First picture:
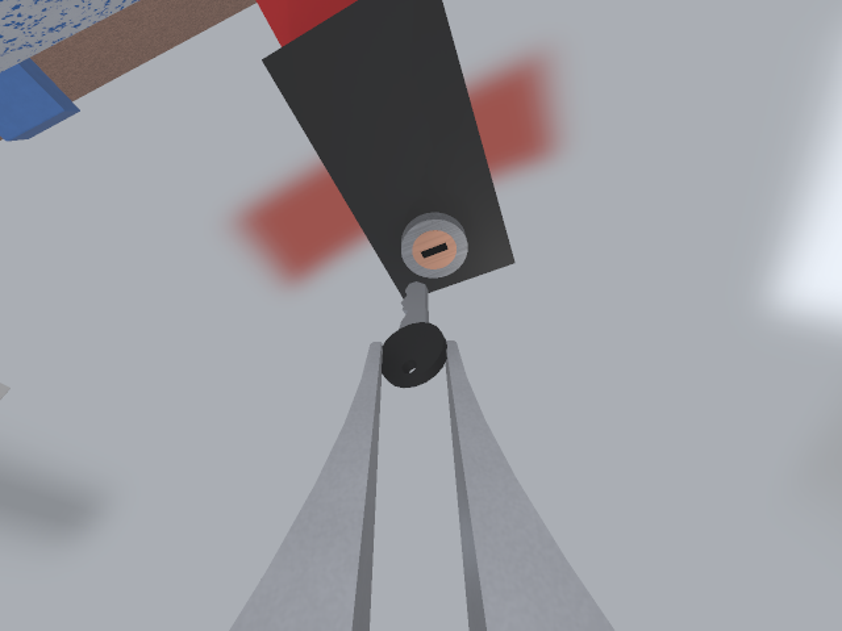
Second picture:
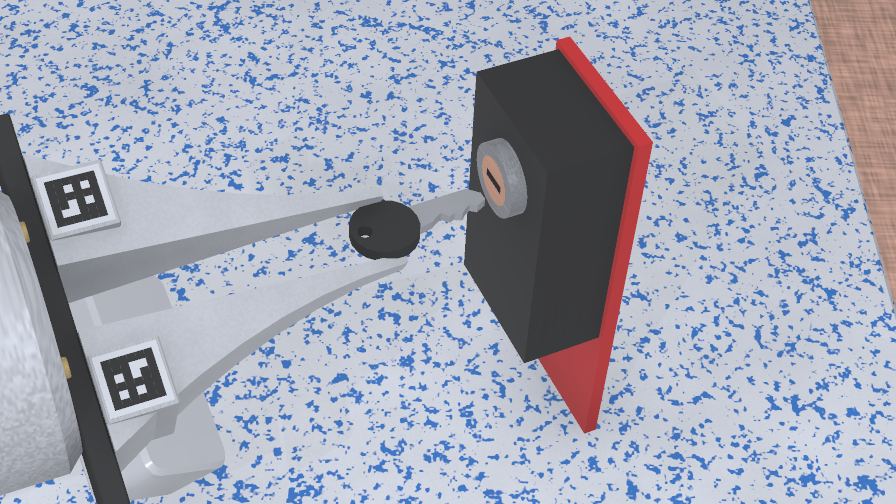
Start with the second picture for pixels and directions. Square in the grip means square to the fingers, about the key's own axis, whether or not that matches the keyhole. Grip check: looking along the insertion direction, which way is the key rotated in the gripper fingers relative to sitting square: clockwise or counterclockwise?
Counterclockwise
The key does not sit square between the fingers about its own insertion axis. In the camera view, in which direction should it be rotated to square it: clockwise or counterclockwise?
Clockwise
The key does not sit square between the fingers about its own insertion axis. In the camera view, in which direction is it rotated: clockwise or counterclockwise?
Counterclockwise
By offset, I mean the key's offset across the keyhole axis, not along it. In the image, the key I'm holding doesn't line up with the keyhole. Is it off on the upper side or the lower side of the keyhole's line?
lower
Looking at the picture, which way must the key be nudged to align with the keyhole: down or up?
Up
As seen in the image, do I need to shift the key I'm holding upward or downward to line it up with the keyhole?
upward
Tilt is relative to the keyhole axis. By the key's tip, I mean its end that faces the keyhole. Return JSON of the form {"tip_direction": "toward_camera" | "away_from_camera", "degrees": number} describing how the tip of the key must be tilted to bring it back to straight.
{"tip_direction": "toward_camera", "degrees": 2}
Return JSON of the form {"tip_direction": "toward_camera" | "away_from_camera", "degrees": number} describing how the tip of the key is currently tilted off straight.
{"tip_direction": "away_from_camera", "degrees": 2}
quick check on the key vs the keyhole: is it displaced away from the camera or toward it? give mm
toward the camera, 9.7 mm
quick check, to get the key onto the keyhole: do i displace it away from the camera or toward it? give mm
away from the camera, 9.7 mm
